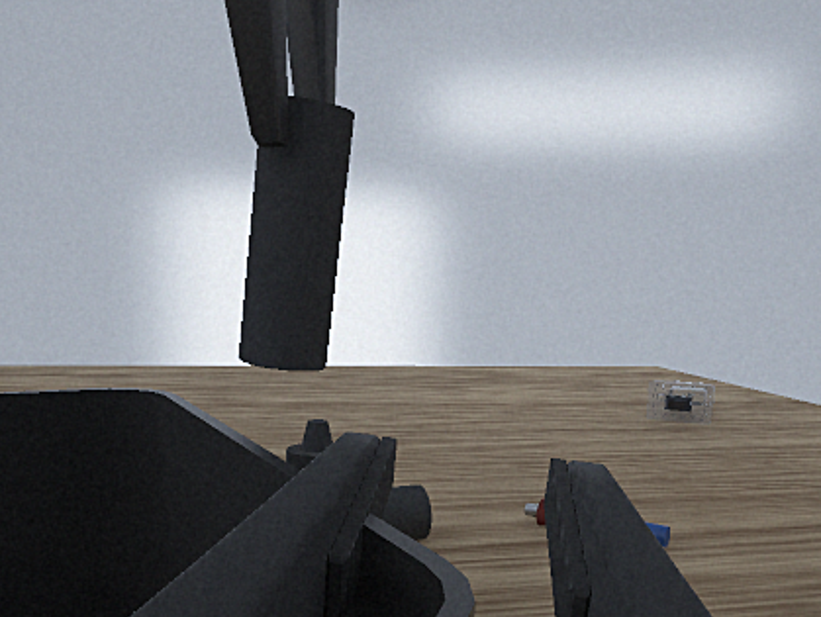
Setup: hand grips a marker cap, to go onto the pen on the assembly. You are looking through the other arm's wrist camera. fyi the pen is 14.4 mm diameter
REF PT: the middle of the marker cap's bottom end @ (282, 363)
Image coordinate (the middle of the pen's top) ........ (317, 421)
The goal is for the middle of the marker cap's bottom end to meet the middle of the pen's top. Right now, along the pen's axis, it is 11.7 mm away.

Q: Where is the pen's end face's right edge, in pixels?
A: (327, 421)
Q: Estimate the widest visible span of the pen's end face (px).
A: 21
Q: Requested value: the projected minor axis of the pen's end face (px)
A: 4
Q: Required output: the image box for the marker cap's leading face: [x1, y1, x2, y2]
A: [238, 355, 326, 371]
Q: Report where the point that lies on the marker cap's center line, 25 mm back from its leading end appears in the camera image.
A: (294, 246)
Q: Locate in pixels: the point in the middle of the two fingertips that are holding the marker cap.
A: (296, 154)
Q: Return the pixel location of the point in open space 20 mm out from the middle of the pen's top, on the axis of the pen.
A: (317, 326)
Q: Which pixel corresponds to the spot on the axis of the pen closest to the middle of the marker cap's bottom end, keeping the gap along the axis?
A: (317, 366)
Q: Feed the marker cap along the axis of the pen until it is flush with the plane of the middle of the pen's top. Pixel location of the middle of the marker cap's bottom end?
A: (282, 416)
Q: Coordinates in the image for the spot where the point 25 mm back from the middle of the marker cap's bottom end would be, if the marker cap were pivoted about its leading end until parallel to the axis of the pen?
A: (282, 245)
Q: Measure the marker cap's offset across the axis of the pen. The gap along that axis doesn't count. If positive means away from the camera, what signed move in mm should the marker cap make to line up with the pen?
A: -5.7 mm
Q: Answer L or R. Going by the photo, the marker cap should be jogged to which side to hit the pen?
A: R
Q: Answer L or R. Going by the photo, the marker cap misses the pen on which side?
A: L
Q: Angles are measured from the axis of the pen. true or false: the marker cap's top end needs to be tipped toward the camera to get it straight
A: false
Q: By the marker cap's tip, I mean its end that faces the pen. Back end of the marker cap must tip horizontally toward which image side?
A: Left
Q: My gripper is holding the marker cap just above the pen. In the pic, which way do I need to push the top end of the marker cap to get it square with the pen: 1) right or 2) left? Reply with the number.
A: 2
